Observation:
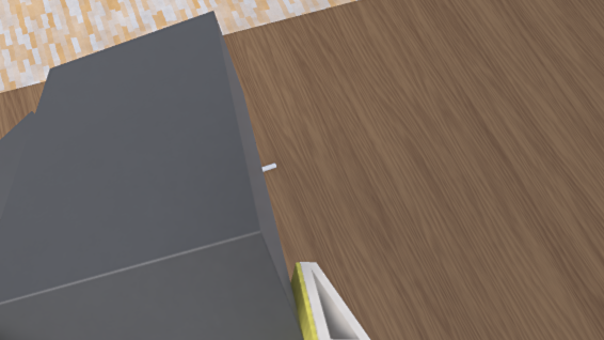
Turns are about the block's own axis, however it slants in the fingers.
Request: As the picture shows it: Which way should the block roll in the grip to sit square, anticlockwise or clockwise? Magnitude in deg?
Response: Clockwise, 22°
